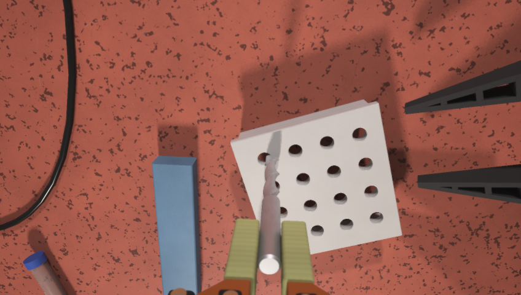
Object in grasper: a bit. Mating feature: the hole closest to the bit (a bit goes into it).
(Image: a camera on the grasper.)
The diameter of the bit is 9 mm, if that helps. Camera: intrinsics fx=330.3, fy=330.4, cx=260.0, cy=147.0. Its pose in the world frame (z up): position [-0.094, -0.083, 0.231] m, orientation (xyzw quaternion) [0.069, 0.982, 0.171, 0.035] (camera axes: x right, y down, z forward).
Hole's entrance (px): [264, 159]
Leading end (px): [272, 158]
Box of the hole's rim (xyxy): [257, 152, 271, 165]
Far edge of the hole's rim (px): [264, 165]
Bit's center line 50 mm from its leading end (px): [271, 194]
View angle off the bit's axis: 22°
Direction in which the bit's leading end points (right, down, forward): [0.05, -0.34, 0.94]
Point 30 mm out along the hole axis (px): [262, 178]
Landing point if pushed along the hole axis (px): [272, 157]
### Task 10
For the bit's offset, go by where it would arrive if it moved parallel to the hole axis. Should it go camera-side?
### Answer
No.
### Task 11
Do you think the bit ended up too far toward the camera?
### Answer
Yes
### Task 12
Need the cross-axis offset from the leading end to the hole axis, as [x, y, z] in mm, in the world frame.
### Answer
[5.4, 0.2, 0.0]
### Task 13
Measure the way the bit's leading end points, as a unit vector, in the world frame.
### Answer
[0.00, 0.00, -1.00]
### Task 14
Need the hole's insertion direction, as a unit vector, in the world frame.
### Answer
[0.00, 0.00, -1.00]
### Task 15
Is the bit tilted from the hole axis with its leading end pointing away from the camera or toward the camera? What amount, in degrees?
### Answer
0°
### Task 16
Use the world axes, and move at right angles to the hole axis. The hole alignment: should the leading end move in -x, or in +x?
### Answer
+x
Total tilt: 0°
